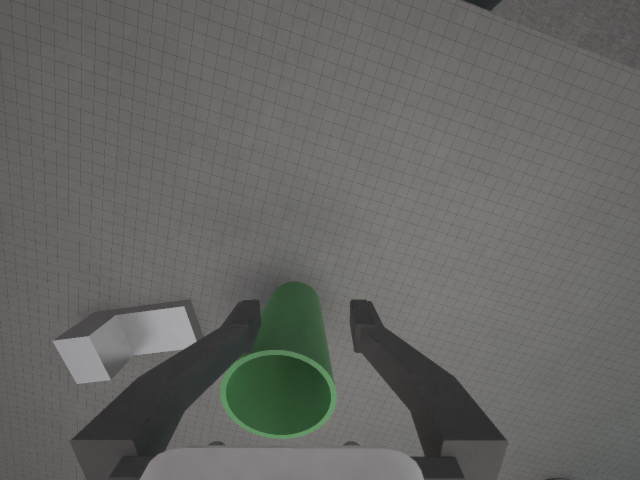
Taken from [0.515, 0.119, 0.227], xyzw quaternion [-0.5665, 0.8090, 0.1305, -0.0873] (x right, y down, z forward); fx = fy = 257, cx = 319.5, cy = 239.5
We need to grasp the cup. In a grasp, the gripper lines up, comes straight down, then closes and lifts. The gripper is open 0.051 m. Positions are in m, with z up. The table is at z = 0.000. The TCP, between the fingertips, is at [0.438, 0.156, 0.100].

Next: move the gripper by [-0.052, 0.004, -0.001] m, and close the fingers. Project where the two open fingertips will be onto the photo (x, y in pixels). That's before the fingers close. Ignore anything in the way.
[288, 379] and [368, 379]

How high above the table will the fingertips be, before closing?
0.099 m

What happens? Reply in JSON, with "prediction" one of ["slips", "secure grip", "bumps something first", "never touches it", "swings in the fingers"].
{"prediction": "secure grip"}
